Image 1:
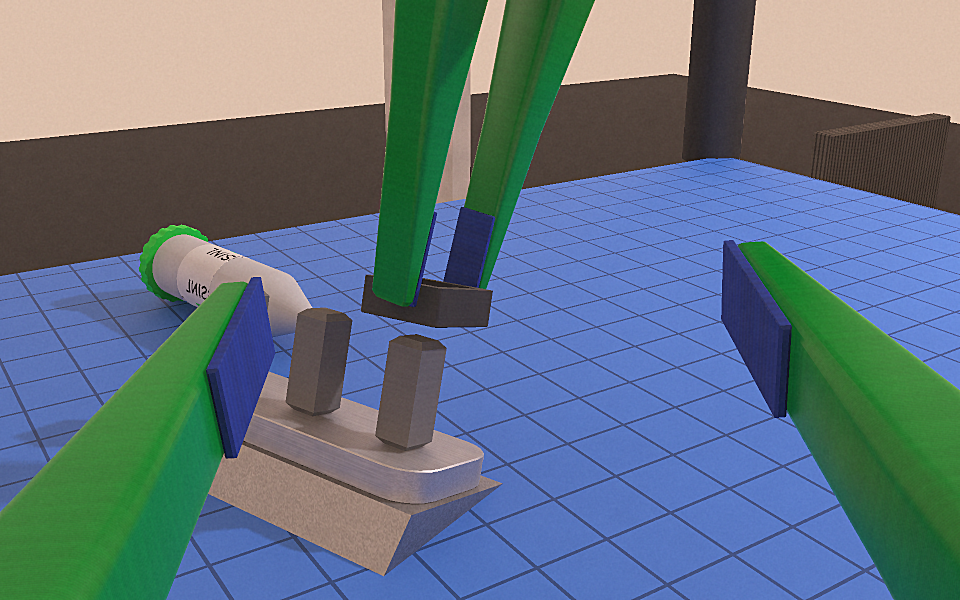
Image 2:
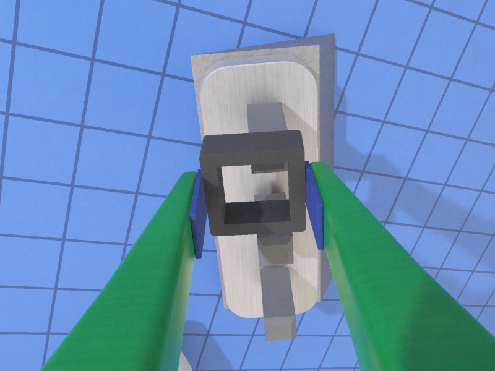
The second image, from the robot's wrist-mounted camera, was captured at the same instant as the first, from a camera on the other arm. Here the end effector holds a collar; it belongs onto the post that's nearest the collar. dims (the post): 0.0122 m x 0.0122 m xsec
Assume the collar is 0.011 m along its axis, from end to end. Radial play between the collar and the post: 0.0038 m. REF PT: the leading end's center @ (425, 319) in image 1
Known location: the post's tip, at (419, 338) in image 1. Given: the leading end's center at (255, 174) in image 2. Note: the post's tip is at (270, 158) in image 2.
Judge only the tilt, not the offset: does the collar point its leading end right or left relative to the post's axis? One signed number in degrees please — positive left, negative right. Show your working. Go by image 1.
Leading end at (425, 319)
10 mm back along its center line: (429, 286)
If it were straight, that would be at (430, 286)
The difference has a component of 0.6 px left
At about 3.36 px/mm, that's 0.6 / 3.36 = 0.2 mm
Its back end leans asin(0.2 / 10) = 1° that way, so its leading end points right
Answer: -1
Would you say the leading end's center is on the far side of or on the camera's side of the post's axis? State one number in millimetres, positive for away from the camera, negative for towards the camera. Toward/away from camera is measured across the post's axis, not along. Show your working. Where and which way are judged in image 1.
Image 1: leading end at (425, 319), post at (419, 338)
Image 2: leading end at (255, 174), post at (270, 158)
Let g be the gap along the axis, d the offset away from image 1's camera, and s the offset to the right in image 1
s ≈ 0.9 mm
In image 1 it looks 5.7 mm out along the axis: 0.98 g + 0.19 d = 5.7
In image 2 it looks -5.2 mm across the axis (right is positive): -0.85 d - 0.53 s = -5.2
Solving: g = 4.7 mm, d = 5.6 mm
Answer: 5.6
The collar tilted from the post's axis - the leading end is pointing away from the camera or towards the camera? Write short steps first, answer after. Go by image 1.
If it were straight, the collar would be seen about 80° from end-on
It's seen about 84° from end-on
Its back end leans 84 - 80 = 4° away from the camera, so its leading end points towards the camera
Answer: Towards
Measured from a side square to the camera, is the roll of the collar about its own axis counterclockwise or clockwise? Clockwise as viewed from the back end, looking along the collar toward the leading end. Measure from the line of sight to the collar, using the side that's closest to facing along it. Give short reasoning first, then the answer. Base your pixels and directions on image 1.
Across its leading end, its midline runs from (388, 311) to (463, 327)
Square to the camera, that would run from (378, 313) to (471, 325)
So it's rolled about 36° clockwise
Answer: Clockwise
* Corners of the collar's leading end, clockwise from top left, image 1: (358, 311), (416, 311), (489, 327), (435, 328)
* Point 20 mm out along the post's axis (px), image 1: (429, 271)
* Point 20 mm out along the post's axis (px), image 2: (275, 191)
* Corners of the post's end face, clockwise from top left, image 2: (256, 147), (283, 144), (284, 168), (257, 170)
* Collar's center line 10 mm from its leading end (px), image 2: (254, 192)
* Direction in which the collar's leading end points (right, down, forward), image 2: [0.02, -0.55, 0.84]
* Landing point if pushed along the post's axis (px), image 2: (254, 166)
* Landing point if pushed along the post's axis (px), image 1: (422, 335)
